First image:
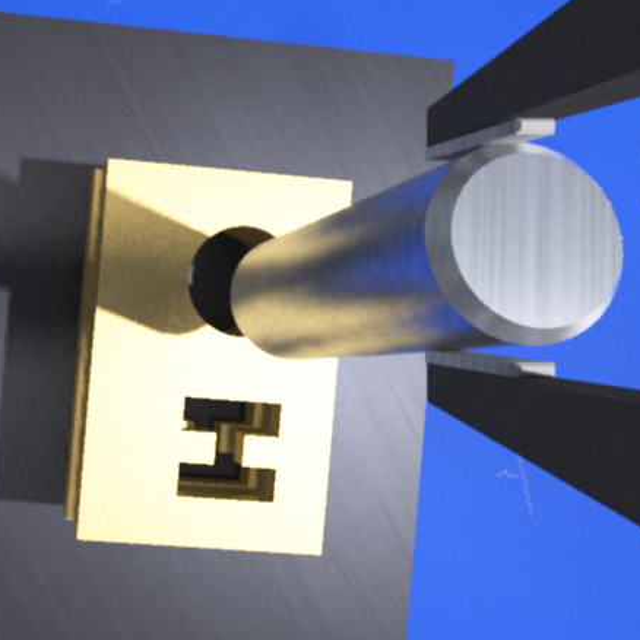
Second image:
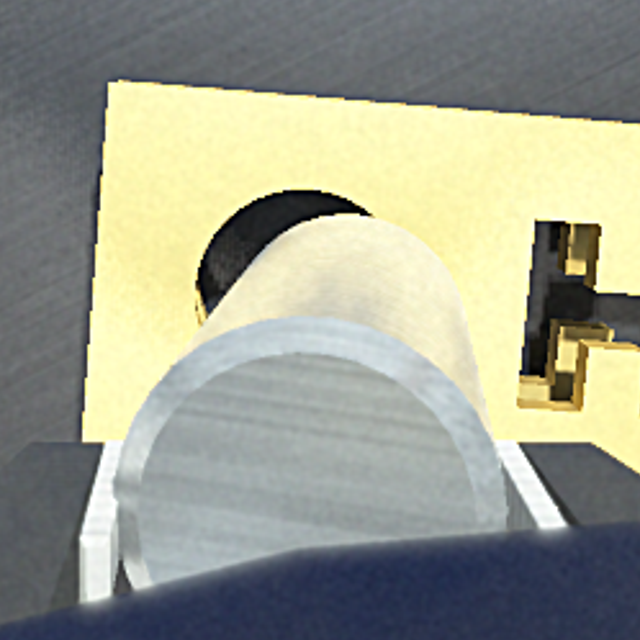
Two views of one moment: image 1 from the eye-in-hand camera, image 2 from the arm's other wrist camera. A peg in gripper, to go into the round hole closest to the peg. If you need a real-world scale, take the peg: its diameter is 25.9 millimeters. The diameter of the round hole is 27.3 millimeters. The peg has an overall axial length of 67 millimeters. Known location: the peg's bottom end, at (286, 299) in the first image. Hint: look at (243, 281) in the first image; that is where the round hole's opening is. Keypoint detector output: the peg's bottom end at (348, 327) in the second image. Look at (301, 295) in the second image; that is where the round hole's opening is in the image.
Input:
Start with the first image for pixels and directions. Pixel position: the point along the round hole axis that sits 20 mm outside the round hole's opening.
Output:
(280, 281)
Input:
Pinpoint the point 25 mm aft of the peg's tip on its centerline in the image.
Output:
(350, 284)
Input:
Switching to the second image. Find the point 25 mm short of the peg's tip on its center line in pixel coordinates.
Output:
(337, 377)
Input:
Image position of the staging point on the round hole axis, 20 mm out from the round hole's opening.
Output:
(311, 324)
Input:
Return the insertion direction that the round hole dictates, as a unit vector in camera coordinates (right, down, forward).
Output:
[0.00, -0.08, 1.00]
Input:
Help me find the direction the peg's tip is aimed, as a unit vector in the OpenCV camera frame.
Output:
[0.12, -0.08, 0.99]
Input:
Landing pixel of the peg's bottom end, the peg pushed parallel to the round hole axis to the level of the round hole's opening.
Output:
(332, 295)
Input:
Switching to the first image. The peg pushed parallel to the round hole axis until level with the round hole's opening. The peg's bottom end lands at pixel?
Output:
(243, 297)
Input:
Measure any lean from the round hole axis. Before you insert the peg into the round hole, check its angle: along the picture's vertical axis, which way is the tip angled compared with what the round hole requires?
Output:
Down
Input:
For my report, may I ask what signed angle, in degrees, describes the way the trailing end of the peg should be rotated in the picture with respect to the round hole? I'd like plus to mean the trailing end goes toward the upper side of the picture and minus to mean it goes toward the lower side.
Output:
-7°
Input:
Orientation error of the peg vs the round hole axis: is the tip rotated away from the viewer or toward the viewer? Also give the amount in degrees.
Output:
0°
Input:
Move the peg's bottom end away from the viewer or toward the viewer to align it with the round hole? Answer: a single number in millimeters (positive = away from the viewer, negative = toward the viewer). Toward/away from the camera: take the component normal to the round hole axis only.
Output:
0
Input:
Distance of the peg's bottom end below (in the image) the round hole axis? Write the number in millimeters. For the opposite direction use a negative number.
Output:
4
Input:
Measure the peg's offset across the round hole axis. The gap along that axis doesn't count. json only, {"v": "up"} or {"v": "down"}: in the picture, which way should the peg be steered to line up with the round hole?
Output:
{"v": "up"}
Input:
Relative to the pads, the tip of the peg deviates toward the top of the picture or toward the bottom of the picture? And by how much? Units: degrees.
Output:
7° down
